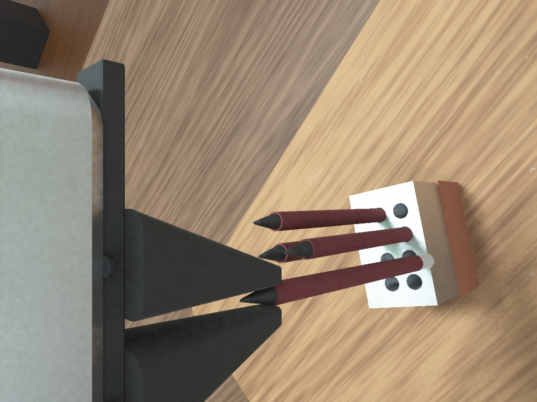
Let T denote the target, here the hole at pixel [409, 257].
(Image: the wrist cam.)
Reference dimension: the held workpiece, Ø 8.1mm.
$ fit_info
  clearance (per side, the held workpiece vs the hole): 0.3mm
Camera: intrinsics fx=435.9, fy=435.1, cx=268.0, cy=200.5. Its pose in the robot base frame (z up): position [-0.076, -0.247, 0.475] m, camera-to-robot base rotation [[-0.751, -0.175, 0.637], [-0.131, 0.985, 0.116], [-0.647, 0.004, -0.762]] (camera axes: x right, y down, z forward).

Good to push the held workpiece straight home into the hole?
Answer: No. Tilt the held workpiece's rear end 4.4° to the near side, pivoting on its leading end. Shift the held workpiece 3.9 mm toward the top of the picture and 9.7 mm to the far side. Then guide it straight in.
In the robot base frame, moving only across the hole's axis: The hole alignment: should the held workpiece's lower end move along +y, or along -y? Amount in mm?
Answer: 1.5 mm +y
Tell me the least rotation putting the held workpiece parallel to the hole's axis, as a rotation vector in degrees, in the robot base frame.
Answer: [1, -5, 0]
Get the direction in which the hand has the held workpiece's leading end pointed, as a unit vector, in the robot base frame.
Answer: [-0.08, -0.01, -1.00]
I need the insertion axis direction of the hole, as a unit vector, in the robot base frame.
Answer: [0.00, 0.00, -1.00]
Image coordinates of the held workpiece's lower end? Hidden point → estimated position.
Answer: (427, 260)
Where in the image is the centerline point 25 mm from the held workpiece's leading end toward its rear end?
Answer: (404, 265)
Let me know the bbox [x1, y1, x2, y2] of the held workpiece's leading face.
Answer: [421, 254, 432, 266]
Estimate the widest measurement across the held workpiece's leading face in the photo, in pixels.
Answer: 12
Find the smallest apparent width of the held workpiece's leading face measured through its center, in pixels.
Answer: 11
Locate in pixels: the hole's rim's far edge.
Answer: (402, 259)
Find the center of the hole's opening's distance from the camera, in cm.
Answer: 25.4 cm
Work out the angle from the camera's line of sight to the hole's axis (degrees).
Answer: 23.5
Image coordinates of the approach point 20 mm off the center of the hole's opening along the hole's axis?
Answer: (394, 261)
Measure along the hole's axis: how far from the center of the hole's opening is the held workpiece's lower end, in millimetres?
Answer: 1.7 mm
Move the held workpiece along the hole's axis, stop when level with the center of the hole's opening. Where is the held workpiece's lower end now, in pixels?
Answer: (428, 260)
